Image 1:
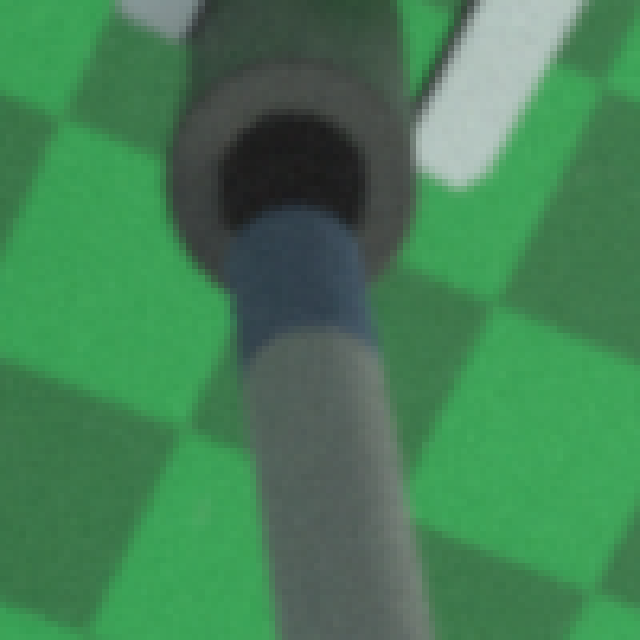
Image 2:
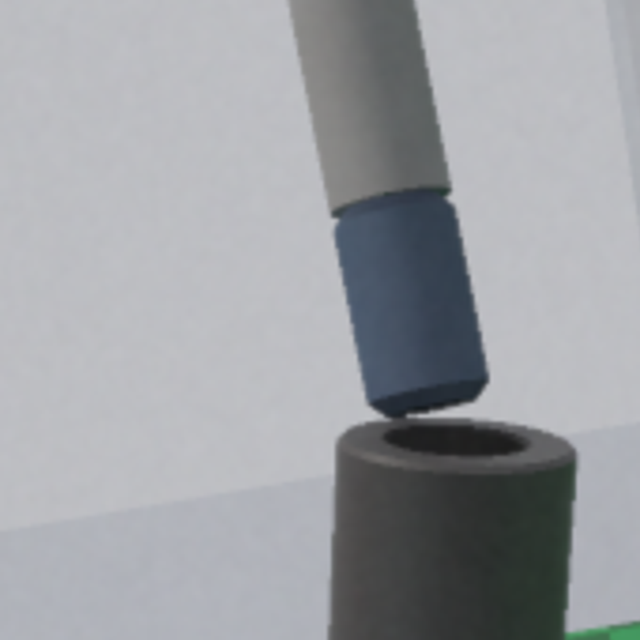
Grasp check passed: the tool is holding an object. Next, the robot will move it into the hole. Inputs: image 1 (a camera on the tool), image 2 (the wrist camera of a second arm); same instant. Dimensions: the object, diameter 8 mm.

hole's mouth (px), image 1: (291, 187)
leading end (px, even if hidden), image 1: (291, 258)
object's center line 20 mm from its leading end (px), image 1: (324, 459)
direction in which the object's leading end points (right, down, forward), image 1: [-0.12, -0.70, 0.70]
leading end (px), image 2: (431, 408)
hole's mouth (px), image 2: (457, 440)
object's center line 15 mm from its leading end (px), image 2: (385, 176)
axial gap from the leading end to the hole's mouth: 1.2 mm
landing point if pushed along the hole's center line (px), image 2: (430, 427)
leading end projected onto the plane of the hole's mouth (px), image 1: (291, 253)

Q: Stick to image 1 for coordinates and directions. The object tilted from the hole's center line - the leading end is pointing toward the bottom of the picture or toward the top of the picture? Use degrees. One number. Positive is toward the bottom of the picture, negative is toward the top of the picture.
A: -21

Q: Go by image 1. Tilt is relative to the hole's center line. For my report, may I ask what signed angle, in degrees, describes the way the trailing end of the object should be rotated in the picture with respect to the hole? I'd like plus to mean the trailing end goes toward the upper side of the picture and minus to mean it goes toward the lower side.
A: +21°

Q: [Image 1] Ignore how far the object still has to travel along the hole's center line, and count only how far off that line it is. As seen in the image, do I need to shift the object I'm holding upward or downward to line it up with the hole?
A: upward

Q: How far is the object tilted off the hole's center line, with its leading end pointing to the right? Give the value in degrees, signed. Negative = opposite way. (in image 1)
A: -6

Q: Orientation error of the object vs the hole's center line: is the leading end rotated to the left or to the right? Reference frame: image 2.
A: right

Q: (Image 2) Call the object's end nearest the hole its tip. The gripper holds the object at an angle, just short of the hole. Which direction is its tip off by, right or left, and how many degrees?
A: Right, 14 degrees
